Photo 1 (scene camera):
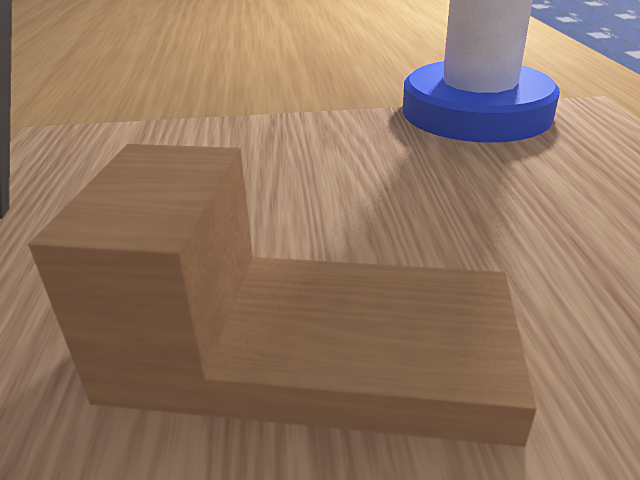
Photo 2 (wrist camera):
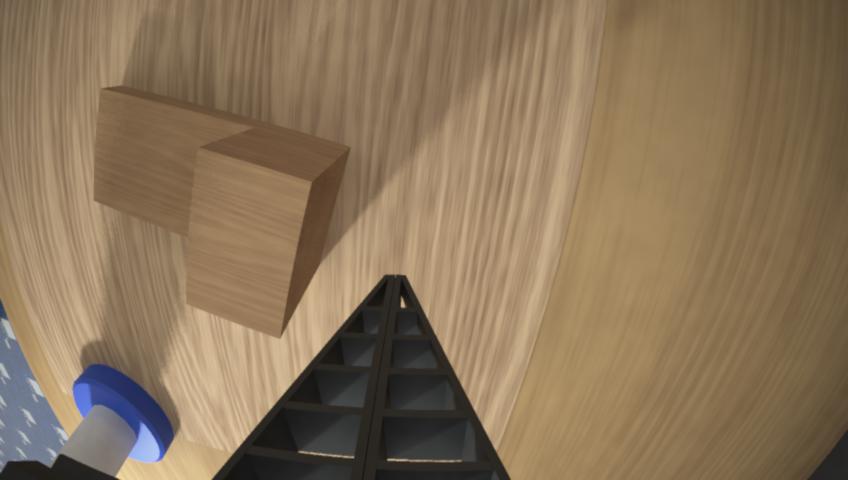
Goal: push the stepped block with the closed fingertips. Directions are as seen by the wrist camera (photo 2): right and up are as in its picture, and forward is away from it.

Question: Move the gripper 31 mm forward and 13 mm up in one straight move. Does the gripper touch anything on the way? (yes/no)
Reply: no

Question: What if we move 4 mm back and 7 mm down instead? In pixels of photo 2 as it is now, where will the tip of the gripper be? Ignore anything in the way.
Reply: (394, 306)

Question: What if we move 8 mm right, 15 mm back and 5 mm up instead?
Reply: (421, 271)

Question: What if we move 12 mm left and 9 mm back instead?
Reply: (354, 286)

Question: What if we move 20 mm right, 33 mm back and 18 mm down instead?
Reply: (468, 368)
